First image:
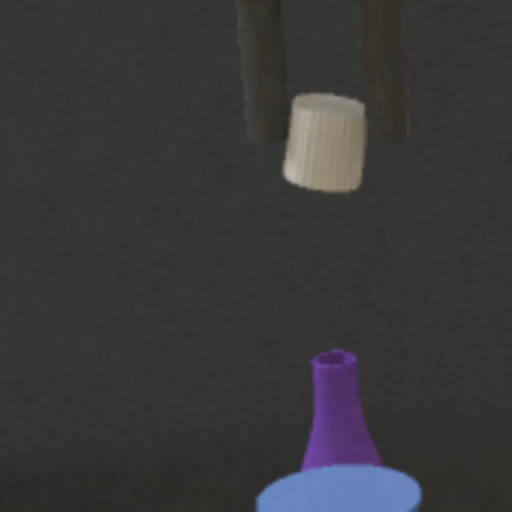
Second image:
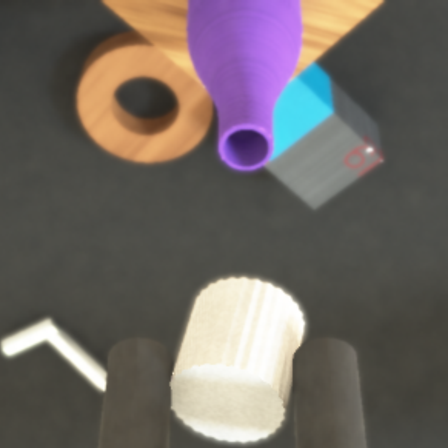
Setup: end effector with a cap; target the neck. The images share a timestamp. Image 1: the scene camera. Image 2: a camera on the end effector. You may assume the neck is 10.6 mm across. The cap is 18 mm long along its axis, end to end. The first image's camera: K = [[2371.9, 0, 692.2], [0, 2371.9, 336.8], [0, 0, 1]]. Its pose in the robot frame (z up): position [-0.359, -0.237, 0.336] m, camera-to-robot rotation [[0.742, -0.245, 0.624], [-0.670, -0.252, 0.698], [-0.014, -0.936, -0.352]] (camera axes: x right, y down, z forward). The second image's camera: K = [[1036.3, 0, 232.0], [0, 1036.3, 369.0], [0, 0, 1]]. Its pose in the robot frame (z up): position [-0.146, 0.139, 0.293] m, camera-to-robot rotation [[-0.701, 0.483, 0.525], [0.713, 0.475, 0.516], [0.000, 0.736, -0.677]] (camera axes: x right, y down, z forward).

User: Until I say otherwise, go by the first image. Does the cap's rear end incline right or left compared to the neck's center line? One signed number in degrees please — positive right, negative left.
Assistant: 11
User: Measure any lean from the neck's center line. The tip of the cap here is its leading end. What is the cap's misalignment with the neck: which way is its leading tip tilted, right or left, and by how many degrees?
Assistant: Left, 11 degrees
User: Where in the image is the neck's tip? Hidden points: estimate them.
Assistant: (334, 358)
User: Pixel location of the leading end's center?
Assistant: (321, 178)
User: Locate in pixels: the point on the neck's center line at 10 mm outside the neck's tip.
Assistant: (331, 320)
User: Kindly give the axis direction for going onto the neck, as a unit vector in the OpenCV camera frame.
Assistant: [0.01, 0.94, 0.35]
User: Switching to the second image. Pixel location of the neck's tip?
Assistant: (246, 148)
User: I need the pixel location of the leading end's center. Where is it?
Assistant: (248, 318)
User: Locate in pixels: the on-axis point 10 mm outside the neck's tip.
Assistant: (246, 180)
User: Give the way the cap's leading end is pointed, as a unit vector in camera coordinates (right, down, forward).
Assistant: [0.20, -0.74, 0.65]
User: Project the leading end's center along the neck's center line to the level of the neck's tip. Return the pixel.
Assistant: (245, 150)
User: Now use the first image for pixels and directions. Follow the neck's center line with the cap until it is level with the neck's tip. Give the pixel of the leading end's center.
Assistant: (334, 358)
